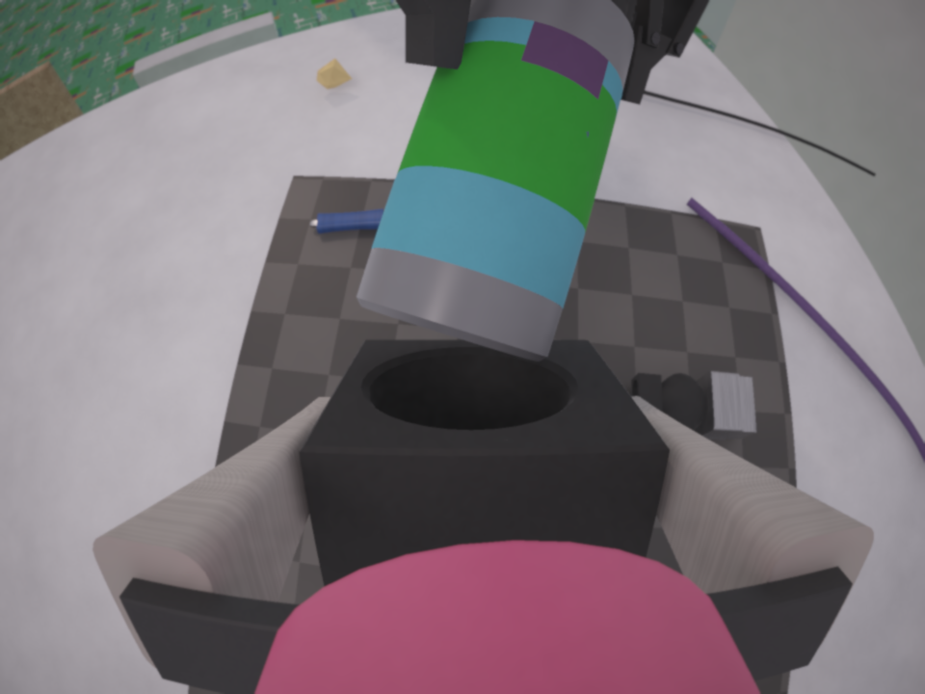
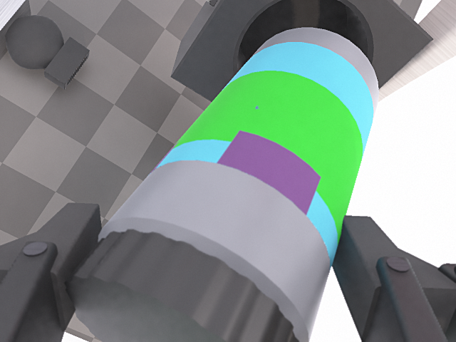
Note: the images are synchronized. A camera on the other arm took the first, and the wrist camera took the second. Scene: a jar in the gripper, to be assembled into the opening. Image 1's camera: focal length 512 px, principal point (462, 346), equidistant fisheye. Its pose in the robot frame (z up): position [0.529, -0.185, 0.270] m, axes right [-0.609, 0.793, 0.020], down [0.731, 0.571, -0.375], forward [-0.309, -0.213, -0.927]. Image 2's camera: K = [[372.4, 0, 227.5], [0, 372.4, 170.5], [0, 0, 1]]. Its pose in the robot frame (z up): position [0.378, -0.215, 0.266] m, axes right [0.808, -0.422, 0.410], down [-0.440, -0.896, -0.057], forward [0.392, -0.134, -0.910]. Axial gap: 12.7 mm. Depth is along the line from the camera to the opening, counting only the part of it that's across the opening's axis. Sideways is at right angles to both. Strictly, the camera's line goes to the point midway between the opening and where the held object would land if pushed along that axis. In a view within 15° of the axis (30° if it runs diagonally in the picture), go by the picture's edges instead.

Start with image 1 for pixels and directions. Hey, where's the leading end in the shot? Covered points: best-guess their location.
(450, 333)
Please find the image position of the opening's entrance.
(469, 380)
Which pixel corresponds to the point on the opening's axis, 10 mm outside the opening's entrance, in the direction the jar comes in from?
(469, 346)
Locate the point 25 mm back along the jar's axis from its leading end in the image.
(476, 249)
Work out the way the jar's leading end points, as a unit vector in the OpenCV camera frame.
[-0.30, 0.95, 0.04]
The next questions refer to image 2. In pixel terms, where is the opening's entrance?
(302, 64)
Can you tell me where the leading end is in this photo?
(309, 91)
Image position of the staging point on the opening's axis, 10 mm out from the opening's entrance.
(305, 74)
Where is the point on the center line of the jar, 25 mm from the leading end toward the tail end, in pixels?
(292, 123)
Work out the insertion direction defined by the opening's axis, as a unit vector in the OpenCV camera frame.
[0.02, -0.65, 0.76]
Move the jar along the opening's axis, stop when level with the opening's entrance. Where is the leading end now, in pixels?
(305, 77)
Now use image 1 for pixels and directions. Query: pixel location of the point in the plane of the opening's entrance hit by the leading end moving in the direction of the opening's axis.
(450, 375)
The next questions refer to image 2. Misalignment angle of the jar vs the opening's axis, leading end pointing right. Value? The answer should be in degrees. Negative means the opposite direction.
22
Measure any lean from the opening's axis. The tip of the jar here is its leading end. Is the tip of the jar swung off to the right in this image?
Yes.
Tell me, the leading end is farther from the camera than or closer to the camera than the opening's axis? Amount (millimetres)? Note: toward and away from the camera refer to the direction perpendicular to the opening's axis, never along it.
7 mm farther
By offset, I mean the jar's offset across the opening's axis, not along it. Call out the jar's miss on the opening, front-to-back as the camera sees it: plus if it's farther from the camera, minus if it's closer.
+7 mm
